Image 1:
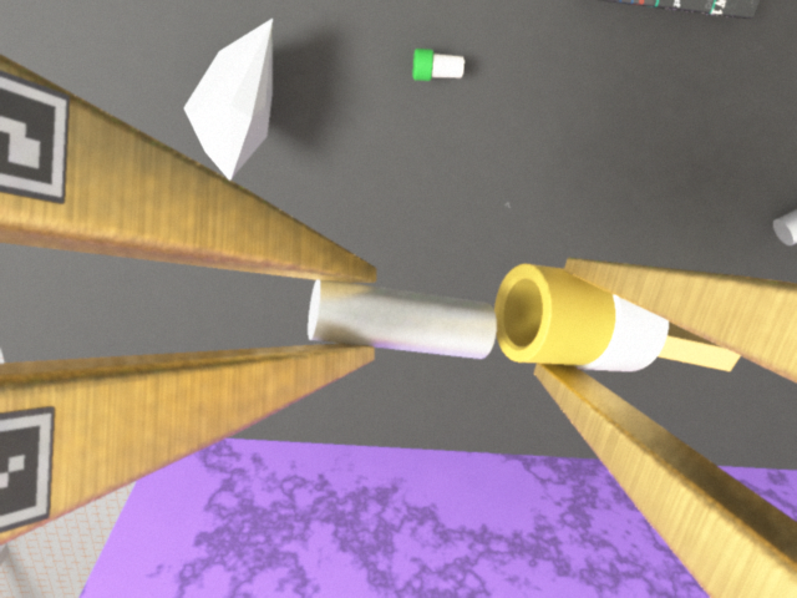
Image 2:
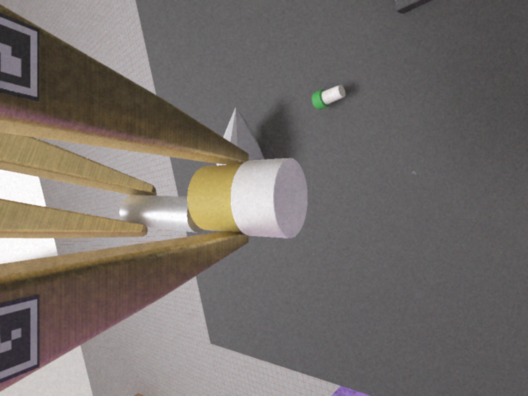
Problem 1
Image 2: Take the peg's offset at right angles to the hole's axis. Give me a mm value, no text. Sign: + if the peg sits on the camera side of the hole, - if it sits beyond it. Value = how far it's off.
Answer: -4.8
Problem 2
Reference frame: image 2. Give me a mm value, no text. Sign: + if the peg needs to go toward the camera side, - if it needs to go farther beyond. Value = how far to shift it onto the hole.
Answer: 4.8
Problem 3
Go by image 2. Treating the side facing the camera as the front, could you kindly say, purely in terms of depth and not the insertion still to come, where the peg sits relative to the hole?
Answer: Behind it
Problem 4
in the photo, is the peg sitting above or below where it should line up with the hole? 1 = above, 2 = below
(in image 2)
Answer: 2
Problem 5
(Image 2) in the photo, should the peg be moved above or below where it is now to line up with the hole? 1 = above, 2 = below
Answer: 1
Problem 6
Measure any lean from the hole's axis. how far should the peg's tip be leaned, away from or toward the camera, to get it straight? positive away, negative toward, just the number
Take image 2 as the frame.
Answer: +5°
